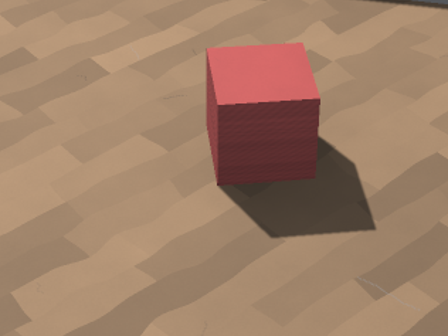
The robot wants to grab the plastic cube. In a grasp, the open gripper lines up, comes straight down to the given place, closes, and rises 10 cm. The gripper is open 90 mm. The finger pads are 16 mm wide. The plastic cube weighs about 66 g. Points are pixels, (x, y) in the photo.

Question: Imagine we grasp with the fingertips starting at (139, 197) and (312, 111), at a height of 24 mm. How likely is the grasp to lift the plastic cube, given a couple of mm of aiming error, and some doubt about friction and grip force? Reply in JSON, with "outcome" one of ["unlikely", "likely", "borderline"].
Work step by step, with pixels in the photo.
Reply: Way in: a finger hits the plastic cube at (302, 70).
Answer: {"outcome": "unlikely"}
